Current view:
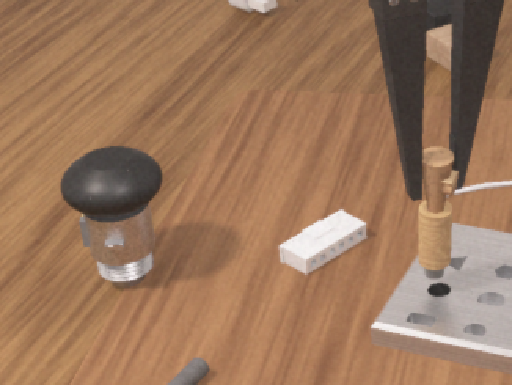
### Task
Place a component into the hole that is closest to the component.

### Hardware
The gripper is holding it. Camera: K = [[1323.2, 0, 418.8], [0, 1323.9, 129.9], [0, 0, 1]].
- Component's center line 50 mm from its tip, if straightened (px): [431, 173]
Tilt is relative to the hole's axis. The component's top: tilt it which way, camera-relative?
Away from the camera.
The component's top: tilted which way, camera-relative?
Toward the camera.
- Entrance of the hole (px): [439, 290]
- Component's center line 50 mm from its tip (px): [436, 179]
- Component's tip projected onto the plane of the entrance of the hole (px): [434, 287]
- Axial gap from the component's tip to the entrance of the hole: 7.9 mm
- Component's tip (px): [434, 272]
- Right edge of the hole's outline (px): [451, 289]
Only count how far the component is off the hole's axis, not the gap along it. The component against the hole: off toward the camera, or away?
away
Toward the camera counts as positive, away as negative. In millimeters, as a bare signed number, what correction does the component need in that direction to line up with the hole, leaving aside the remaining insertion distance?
1.9
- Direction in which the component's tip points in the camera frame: [-0.01, 0.83, 0.56]
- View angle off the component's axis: 50°
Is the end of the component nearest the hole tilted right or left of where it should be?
left
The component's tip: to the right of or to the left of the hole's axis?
Left
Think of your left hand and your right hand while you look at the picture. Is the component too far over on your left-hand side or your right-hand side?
It's too far over on the left-hand side.
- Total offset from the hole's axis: 2.7 mm
